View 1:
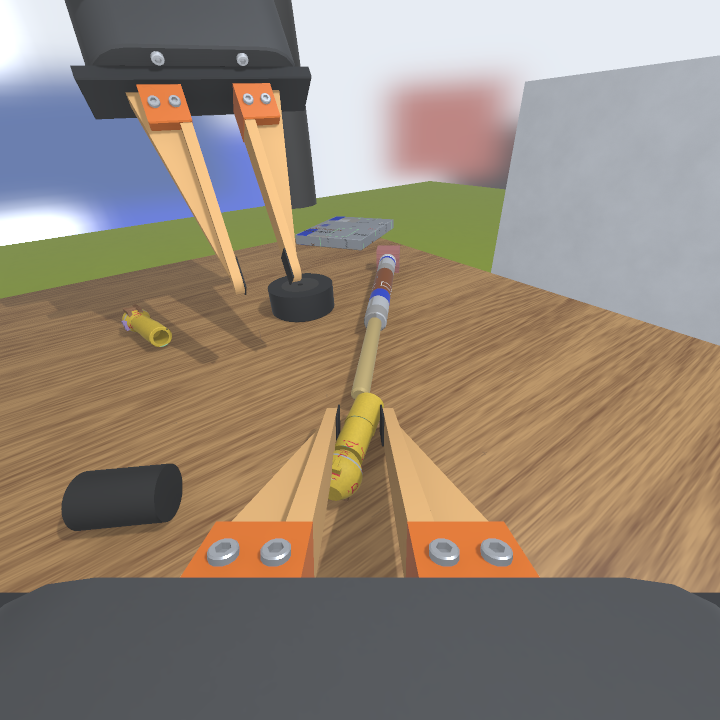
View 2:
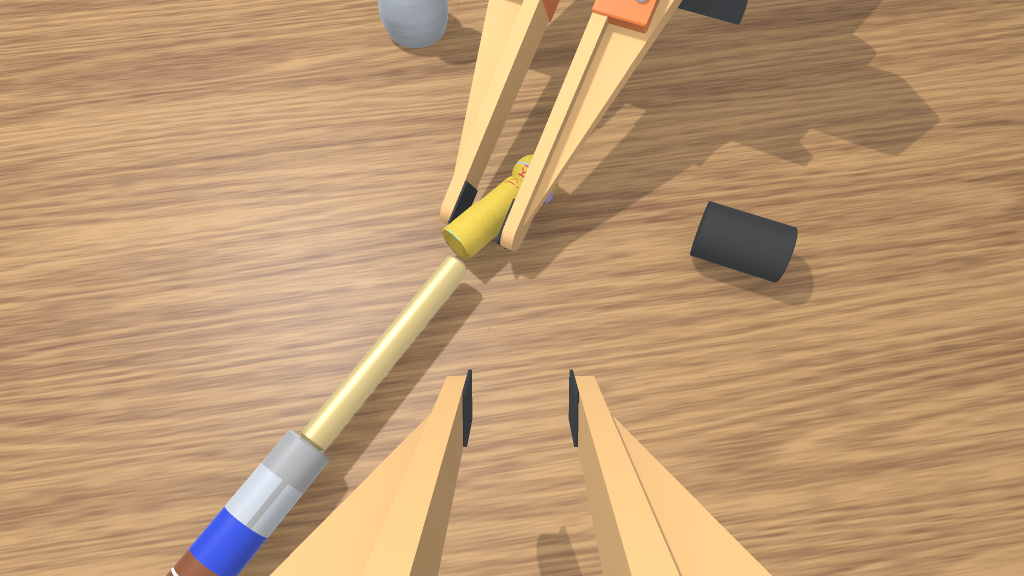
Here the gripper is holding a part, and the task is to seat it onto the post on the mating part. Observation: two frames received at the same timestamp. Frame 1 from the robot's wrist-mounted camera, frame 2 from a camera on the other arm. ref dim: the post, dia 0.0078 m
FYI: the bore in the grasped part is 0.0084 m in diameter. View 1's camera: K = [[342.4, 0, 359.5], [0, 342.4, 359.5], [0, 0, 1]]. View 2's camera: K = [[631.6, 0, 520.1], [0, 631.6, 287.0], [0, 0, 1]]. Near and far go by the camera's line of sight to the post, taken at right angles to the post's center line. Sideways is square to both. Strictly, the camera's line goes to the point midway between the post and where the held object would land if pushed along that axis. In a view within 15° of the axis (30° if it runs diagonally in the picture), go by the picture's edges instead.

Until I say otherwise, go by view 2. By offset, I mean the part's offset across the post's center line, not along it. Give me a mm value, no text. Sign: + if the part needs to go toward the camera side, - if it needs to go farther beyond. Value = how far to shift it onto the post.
1.9
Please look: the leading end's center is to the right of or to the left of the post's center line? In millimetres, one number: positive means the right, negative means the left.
-4.3
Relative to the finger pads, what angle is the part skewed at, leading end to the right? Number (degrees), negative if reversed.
-18
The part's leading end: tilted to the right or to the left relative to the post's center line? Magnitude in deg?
left, 10°
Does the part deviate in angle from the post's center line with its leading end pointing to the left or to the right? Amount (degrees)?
left, 10°
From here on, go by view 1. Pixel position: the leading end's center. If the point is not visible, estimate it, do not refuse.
(369, 403)
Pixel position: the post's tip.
(359, 396)
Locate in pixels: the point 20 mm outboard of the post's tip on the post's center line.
(352, 430)
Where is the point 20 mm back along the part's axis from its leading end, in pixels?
(354, 439)
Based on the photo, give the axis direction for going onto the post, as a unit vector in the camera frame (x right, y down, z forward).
[0.13, -0.56, 0.82]
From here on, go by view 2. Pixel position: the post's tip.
(458, 263)
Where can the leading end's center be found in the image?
(455, 245)
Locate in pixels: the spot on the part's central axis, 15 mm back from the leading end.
(490, 215)
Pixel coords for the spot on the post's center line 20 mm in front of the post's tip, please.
(497, 216)
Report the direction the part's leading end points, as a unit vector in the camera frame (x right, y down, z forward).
[-0.70, 0.63, -0.33]
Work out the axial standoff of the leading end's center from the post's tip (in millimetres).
4.4 mm
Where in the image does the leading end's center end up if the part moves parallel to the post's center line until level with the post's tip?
(446, 255)
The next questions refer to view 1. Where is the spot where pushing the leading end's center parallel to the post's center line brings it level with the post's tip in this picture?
(371, 396)
